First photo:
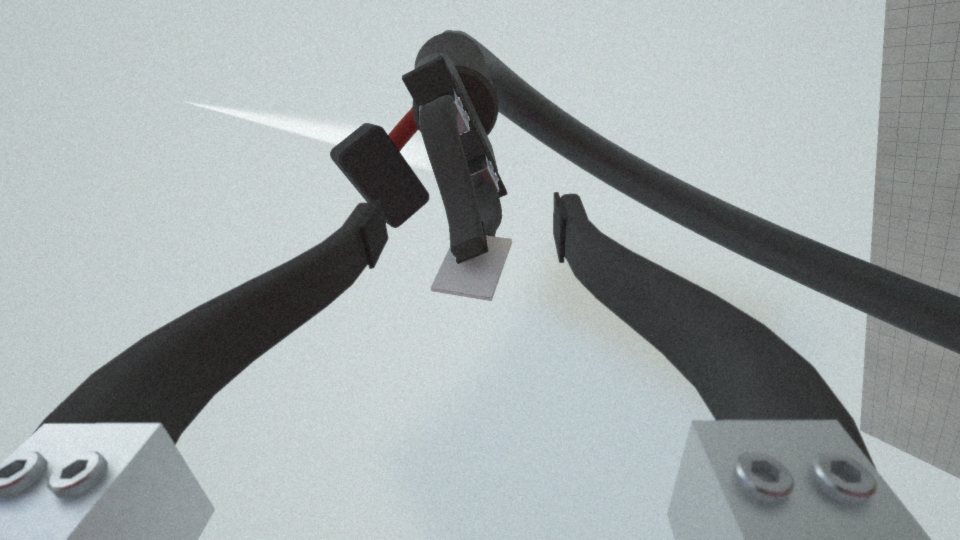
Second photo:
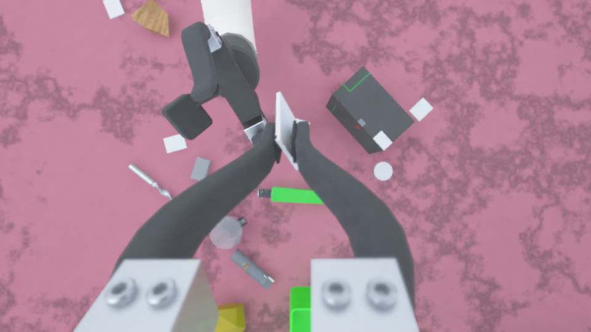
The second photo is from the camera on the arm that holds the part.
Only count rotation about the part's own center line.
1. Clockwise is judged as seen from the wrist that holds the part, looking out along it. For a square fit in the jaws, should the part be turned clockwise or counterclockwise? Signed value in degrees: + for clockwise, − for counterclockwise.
+17
